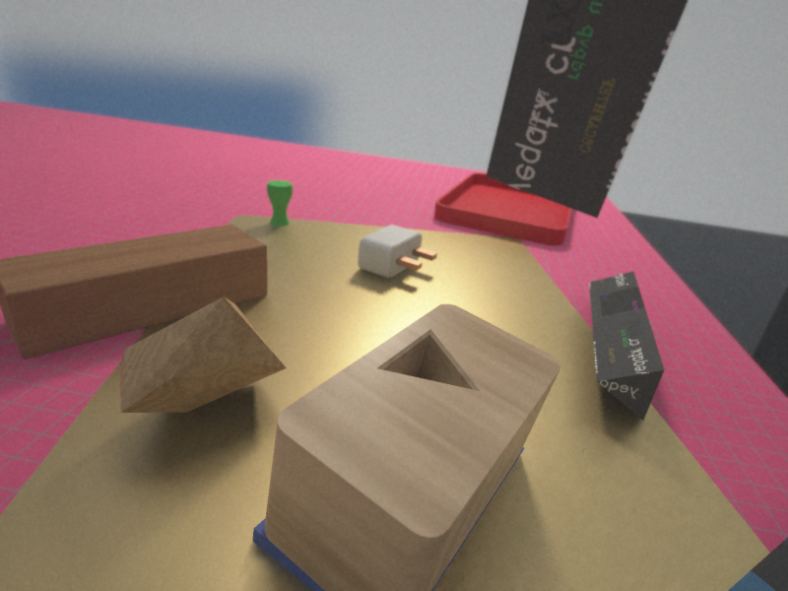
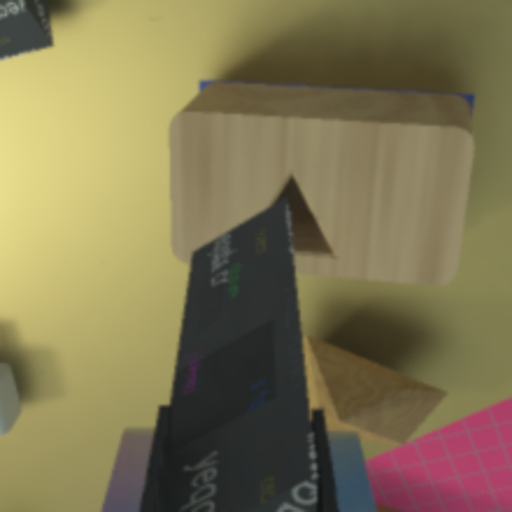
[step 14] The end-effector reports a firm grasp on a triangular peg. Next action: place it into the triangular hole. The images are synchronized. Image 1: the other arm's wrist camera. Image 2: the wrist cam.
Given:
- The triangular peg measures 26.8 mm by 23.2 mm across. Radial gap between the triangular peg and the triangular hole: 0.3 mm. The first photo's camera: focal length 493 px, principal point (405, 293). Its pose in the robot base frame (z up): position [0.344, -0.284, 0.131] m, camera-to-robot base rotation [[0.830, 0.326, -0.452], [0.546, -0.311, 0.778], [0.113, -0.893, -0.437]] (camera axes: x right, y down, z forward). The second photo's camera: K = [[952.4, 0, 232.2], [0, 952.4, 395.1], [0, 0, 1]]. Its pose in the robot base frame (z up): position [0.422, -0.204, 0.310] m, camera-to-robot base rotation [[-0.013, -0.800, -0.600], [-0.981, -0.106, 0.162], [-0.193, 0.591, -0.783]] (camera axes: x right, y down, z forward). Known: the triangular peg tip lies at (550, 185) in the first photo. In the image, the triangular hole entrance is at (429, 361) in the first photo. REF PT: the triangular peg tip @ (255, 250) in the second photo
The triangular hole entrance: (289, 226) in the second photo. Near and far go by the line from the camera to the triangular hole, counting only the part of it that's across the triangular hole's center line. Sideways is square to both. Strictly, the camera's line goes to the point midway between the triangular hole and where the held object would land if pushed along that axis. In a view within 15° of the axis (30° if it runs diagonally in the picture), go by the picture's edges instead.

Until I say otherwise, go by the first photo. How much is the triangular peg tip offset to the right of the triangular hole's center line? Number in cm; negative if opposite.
1.53
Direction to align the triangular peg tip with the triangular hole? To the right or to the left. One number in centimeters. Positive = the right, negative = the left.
-1.53
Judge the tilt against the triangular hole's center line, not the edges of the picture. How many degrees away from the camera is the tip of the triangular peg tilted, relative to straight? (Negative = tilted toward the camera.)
10°
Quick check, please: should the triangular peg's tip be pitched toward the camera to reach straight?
Yes
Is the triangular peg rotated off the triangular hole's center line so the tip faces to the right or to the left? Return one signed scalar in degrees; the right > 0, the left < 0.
3
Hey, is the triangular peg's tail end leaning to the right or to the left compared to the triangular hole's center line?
left
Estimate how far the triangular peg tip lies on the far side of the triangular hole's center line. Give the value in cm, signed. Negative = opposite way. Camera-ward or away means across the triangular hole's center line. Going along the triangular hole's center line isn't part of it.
-0.50
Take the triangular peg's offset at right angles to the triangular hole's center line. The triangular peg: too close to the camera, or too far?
Too close
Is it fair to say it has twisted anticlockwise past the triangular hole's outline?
No
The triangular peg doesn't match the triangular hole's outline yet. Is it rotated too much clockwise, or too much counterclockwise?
It's rotated too much clockwise.
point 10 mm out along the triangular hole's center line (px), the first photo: (437, 335)
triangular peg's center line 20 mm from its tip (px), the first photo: (579, 98)
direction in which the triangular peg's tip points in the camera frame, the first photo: [-0.12, 0.77, 0.62]
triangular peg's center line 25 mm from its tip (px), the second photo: (256, 291)
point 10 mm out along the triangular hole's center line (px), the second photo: (285, 237)
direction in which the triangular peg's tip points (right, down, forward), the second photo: [0.02, -0.49, 0.87]
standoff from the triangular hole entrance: 6.32 cm
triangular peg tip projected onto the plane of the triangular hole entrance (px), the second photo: (292, 175)
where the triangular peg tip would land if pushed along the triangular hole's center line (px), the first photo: (474, 387)
